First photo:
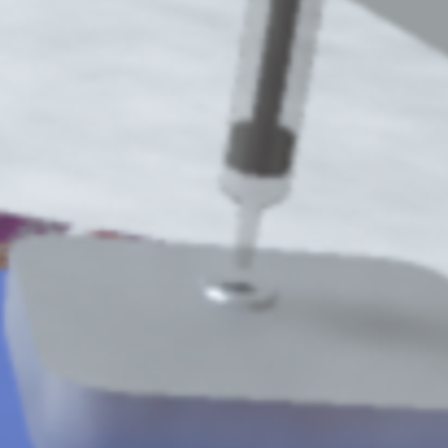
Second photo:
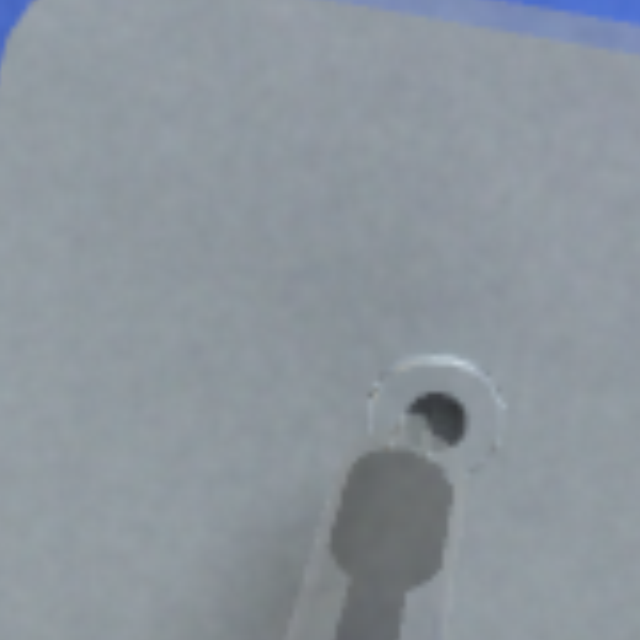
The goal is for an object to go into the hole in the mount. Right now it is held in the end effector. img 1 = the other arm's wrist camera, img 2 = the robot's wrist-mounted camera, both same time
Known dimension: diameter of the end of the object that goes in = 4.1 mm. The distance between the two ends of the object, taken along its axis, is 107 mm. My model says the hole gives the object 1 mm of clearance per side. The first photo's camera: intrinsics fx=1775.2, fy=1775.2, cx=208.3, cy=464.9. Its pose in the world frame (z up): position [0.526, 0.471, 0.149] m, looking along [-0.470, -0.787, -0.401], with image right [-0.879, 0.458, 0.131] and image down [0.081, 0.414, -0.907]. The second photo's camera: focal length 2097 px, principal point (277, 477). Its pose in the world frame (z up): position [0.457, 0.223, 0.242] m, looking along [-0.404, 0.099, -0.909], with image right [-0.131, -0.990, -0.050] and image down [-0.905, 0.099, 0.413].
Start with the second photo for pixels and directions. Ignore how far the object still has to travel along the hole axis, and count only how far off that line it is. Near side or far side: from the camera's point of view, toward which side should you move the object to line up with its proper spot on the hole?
Far side
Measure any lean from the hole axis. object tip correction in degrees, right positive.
-5
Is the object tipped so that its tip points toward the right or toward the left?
Its tip points toward the right.
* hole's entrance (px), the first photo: (239, 287)
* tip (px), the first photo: (241, 265)
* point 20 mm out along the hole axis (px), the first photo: (256, 170)
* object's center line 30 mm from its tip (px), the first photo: (271, 88)
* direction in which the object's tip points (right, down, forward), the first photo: [-0.14, 0.86, 0.48]
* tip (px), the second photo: (412, 429)
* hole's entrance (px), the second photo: (435, 422)
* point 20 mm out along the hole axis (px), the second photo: (440, 513)
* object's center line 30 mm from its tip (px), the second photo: (381, 571)
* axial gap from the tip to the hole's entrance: 4.7 mm
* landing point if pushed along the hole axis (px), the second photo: (412, 409)
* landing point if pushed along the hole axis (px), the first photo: (237, 292)
